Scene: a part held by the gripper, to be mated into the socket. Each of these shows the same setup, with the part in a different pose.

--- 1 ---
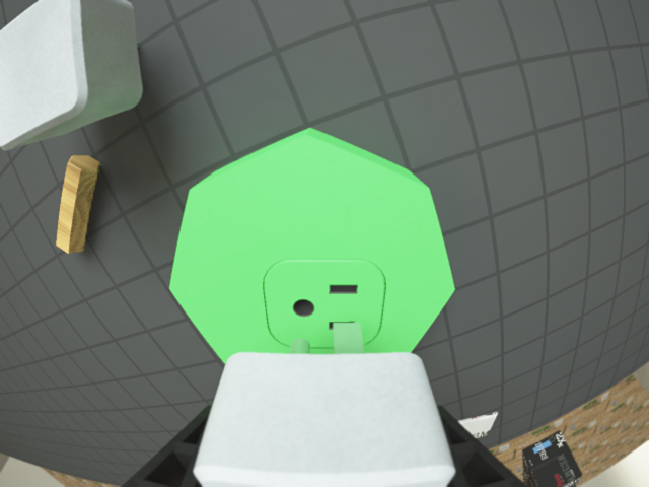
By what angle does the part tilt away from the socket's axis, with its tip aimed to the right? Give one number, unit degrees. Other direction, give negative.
0
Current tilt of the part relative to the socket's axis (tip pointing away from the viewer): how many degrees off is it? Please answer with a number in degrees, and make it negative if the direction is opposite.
0
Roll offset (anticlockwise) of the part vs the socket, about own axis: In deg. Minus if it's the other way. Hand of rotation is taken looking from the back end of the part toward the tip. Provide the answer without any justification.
0
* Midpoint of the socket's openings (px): [324, 308]
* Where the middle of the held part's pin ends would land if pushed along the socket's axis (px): [324, 308]
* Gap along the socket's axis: 15 mm

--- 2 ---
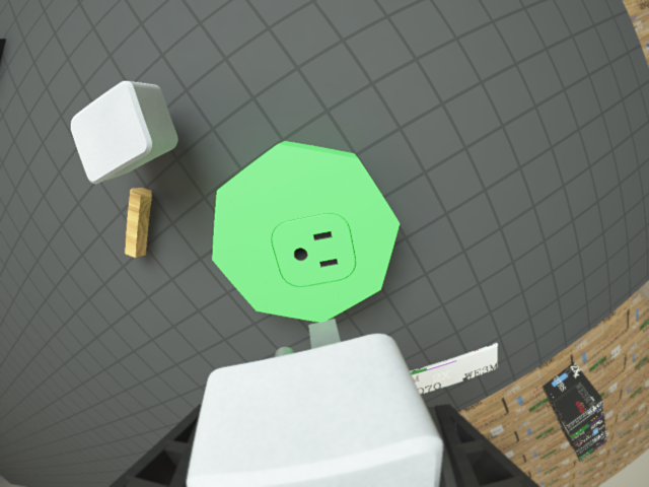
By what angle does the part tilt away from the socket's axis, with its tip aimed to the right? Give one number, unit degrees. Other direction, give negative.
-7
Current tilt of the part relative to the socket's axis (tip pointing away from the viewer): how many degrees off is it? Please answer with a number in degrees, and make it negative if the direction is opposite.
+1
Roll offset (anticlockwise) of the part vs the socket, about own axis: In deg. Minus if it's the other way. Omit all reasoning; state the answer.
+1
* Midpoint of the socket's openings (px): [314, 252]
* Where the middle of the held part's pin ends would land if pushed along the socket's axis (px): [316, 248]
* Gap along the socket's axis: 64 mm

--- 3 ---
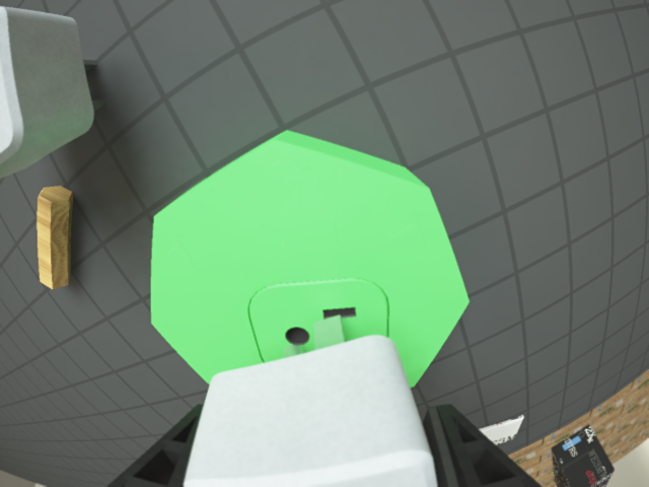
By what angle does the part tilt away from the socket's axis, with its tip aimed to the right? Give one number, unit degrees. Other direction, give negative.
-3
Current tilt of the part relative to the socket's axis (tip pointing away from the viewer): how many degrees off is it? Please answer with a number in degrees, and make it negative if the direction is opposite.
+1
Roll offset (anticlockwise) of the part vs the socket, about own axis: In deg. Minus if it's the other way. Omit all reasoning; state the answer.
+13
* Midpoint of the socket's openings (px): [320, 334]
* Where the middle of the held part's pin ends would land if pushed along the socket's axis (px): [316, 338]
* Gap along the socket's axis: 2 mm

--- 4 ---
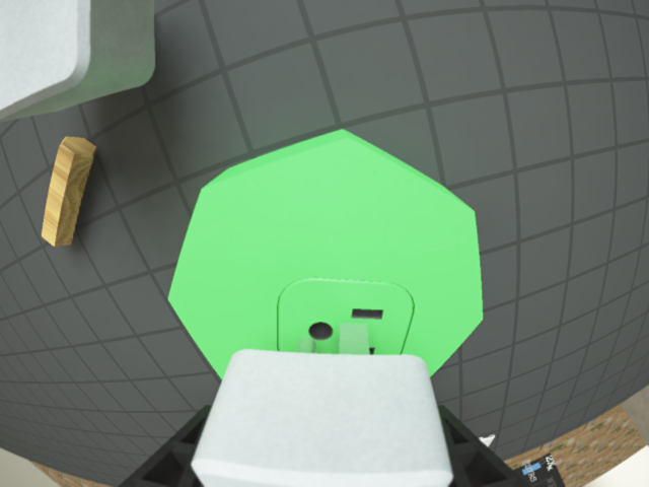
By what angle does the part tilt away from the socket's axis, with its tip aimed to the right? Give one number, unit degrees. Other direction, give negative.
+3
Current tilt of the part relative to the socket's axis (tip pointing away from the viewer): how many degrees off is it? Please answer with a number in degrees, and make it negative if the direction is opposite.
0
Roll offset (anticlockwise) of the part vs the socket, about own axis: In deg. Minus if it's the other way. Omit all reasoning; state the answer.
+5
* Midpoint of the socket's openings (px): [343, 332]
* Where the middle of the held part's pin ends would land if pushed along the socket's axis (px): [330, 333]
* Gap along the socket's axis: 4 mm
